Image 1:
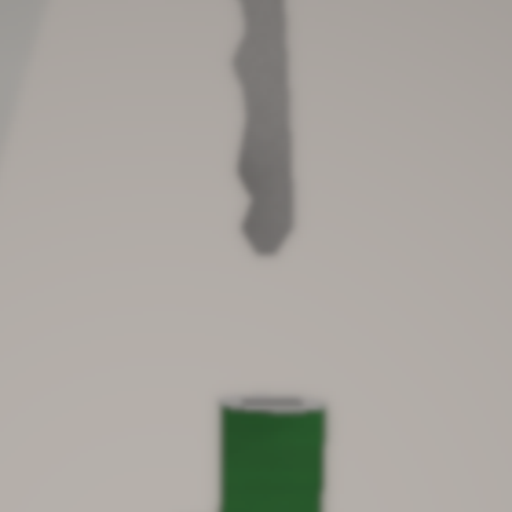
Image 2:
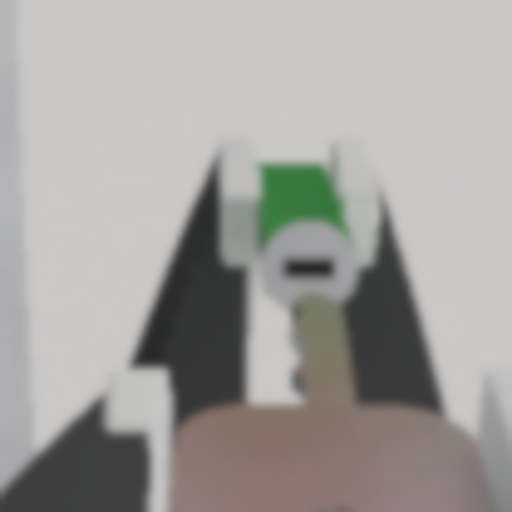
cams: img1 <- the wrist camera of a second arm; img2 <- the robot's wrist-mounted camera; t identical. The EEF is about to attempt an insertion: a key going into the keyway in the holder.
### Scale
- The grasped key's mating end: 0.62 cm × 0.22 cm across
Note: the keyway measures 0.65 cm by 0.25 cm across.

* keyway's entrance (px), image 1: (272, 402)
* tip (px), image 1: (265, 255)
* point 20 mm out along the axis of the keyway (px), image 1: (275, 214)
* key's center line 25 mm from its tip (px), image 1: (255, 24)
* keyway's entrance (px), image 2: (309, 268)
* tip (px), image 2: (312, 302)
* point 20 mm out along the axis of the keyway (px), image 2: (323, 327)
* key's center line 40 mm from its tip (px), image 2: (327, 471)
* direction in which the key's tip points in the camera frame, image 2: [0.03, -0.47, 0.88]
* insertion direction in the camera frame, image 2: [-0.01, -0.45, 0.89]
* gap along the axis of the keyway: 15.6 mm
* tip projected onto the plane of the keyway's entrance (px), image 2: (302, 259)
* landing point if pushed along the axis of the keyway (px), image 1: (263, 400)
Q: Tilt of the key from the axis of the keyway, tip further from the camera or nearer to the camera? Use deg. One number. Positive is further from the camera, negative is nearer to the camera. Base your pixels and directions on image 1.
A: 2
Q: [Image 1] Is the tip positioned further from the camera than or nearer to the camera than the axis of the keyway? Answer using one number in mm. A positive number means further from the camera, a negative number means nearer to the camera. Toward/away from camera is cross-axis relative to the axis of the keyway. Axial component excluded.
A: 1.1
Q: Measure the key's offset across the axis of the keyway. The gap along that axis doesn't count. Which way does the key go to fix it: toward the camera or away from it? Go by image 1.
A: Toward the camera, 1.1 mm.
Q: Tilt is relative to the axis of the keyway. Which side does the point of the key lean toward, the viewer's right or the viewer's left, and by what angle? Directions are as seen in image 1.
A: The viewer's right, 3°
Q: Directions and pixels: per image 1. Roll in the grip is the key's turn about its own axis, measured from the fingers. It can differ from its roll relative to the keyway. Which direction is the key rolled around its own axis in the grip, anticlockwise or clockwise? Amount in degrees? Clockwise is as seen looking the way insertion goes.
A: 0 degrees
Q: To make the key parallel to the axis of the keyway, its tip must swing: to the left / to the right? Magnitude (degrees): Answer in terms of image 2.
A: left, 3 degrees
